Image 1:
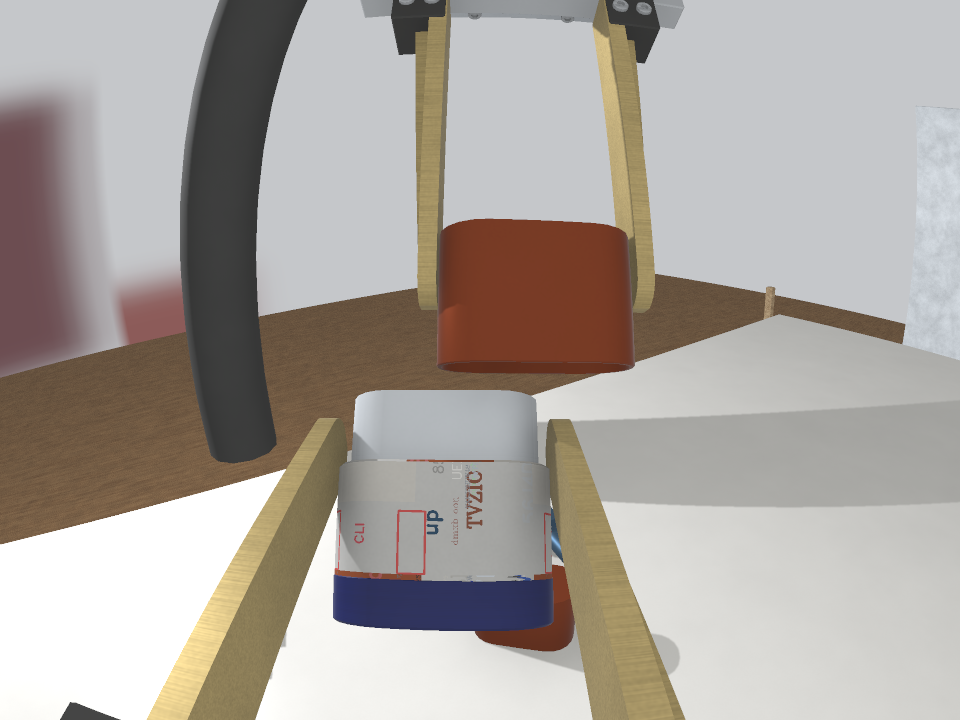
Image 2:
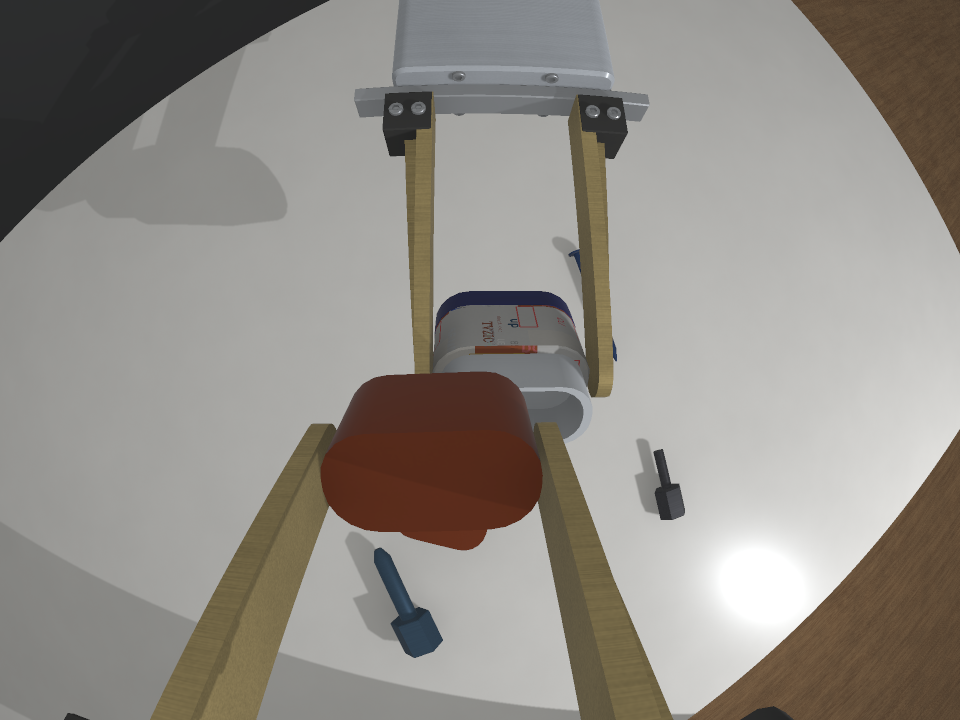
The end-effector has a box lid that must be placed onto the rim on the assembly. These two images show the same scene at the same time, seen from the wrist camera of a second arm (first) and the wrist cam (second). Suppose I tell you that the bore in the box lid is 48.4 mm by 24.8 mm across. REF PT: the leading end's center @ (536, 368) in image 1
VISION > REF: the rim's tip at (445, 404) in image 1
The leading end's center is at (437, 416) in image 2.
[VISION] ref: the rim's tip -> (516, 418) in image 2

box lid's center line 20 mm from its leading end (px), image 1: (535, 292)
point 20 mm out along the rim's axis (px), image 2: (522, 466)
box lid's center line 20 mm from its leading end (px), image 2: (433, 452)
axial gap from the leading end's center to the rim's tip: 7.3 mm
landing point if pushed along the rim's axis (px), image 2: (438, 400)
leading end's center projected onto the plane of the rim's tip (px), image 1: (537, 395)

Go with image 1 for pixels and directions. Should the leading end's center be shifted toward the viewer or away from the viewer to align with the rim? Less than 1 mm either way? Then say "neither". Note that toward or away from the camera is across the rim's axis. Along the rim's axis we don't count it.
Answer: away

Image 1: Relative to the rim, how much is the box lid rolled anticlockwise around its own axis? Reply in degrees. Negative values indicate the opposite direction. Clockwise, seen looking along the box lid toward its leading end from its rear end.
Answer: +1.9

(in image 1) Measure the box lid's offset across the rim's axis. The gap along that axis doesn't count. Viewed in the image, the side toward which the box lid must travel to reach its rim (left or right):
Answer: Left

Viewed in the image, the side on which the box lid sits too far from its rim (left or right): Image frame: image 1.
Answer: Right

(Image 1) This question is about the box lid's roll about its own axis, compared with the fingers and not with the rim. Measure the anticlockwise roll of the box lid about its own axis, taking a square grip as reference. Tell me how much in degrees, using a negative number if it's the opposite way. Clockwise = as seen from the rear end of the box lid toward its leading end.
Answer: +1.9

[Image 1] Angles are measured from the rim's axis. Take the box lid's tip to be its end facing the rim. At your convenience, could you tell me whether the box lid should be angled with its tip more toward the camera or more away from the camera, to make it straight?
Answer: Toward

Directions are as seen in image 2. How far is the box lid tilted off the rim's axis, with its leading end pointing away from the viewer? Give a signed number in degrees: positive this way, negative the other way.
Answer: +15.0

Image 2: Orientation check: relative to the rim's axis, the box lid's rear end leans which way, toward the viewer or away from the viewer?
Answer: toward
